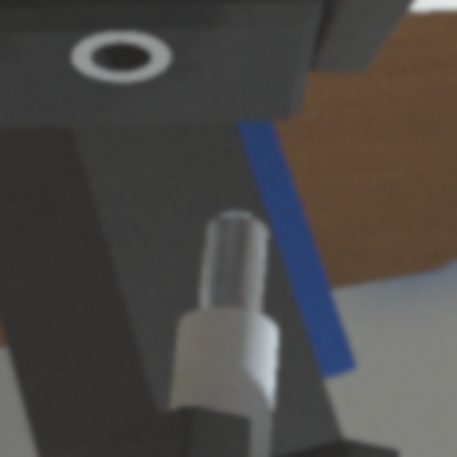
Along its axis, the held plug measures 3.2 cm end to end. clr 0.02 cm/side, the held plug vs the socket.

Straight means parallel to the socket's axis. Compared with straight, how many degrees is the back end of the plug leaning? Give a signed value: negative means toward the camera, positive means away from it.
-10°
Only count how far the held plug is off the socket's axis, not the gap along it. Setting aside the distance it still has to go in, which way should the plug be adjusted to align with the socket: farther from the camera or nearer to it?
Nearer
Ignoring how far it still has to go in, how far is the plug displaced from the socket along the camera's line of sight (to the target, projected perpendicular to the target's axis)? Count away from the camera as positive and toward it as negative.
+2.6 mm
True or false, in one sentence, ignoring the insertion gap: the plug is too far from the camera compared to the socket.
True, it is too far from the camera.
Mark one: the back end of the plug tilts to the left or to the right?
left
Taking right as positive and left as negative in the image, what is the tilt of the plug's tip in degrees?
6°
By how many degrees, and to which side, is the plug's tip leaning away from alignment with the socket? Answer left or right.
6 degrees, right
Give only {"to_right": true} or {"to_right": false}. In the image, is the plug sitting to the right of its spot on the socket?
{"to_right": true}
